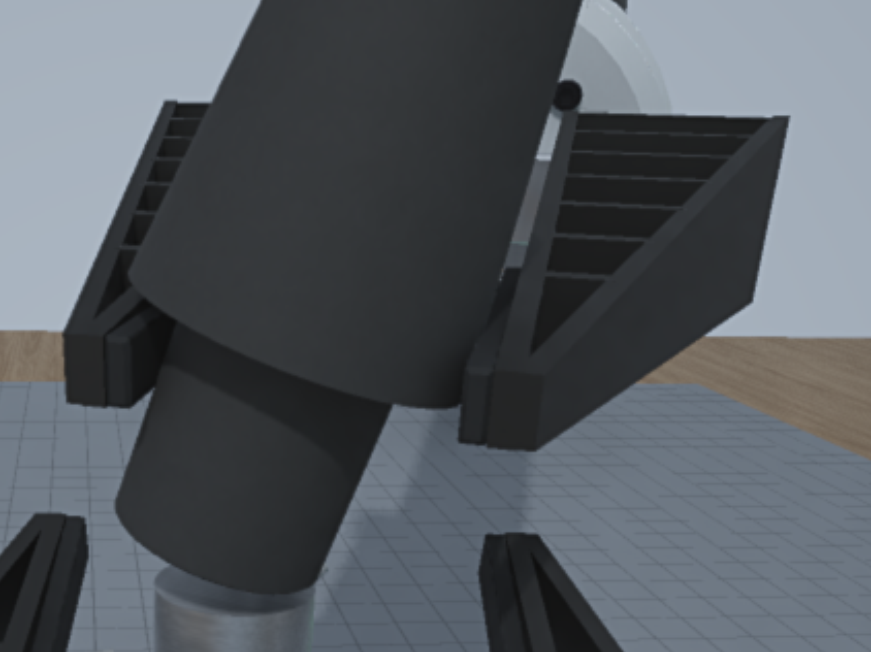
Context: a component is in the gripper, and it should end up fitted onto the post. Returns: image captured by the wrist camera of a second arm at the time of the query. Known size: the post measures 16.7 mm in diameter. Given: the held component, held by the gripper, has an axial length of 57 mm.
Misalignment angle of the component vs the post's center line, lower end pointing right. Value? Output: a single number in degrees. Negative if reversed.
-18

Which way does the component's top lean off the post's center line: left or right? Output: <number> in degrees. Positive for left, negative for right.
-18

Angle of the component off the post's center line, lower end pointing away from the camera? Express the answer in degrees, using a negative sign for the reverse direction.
3

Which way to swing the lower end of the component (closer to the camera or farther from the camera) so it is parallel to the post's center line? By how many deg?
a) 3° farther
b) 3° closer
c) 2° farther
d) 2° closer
b
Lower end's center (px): (216, 537)
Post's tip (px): (234, 583)
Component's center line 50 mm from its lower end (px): (414, 30)
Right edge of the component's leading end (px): (317, 571)
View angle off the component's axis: 68°
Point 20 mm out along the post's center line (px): (241, 394)
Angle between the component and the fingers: 83°
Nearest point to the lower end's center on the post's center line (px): (236, 536)
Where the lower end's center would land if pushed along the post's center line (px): (215, 585)
